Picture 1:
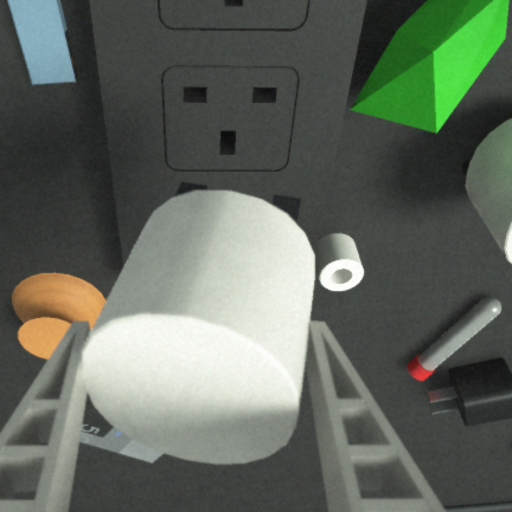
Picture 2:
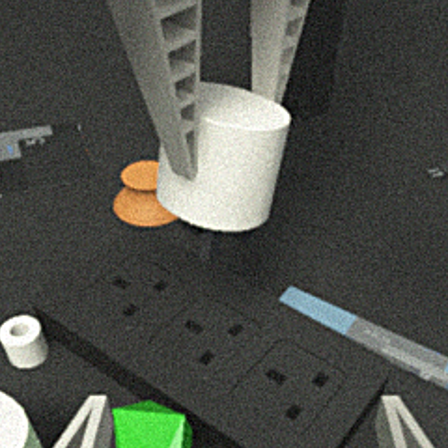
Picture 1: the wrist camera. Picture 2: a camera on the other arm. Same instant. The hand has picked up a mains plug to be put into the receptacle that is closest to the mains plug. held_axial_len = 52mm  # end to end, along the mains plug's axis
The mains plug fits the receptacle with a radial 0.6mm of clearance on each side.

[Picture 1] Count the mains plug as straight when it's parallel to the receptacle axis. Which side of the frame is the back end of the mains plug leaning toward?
Left

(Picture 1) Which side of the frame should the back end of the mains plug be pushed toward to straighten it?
Right

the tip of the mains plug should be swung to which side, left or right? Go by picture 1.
left

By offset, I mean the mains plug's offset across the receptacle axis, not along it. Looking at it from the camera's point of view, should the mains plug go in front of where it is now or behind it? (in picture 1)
behind

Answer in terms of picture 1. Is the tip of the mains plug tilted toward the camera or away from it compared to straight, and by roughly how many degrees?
Away from the camera, 2.5°

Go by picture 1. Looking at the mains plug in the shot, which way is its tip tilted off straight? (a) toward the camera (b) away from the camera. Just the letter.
b
